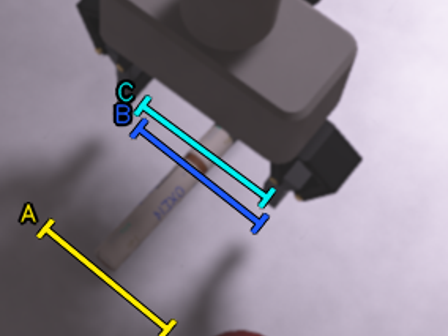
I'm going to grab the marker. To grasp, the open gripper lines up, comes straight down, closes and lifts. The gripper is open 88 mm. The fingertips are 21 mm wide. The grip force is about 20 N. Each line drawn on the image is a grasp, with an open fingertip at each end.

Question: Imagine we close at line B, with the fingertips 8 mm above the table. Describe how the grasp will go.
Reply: It's held firmly, and lifts cleanly.
